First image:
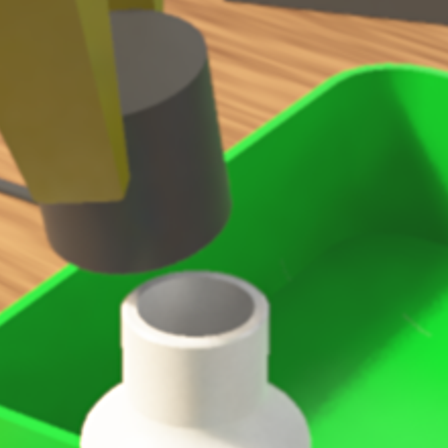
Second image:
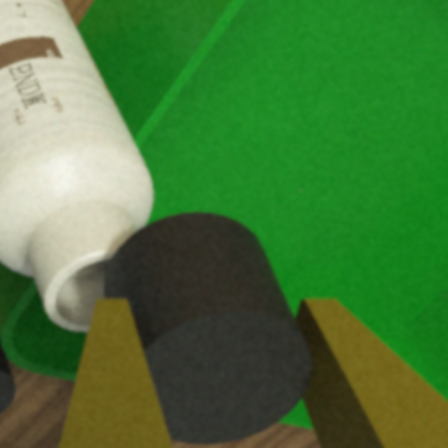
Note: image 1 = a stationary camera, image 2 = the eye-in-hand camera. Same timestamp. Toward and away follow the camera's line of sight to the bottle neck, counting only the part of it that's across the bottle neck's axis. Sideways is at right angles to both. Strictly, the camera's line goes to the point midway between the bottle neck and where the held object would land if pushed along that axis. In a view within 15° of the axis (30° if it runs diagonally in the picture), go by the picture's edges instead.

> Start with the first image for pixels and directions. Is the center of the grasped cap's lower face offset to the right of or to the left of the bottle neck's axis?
left
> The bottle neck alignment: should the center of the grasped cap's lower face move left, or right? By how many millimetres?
right, 7.2 mm
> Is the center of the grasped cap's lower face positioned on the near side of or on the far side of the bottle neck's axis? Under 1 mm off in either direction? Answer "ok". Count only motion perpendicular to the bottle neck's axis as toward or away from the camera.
far side
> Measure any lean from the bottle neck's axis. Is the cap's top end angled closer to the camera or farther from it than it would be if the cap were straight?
It's angled closer to the camera.
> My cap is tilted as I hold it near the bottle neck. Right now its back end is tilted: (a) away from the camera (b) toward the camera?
b
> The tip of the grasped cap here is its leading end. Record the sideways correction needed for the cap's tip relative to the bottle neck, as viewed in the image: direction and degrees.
Left, 8.1°
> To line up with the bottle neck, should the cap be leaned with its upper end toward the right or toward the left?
Its upper end should be leaned toward the right.
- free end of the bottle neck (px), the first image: (195, 306)
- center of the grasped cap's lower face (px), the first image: (138, 217)
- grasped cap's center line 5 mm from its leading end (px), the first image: (132, 186)
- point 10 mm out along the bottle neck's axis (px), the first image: (195, 237)
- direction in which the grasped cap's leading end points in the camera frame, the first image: [0.18, 0.73, 0.66]
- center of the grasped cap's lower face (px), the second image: (184, 277)
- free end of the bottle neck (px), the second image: (101, 293)
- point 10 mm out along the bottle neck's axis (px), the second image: (119, 338)
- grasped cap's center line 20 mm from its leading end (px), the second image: (214, 364)
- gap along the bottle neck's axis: 7.0 mm
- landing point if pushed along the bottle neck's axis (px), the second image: (169, 246)
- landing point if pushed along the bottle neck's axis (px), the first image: (139, 264)
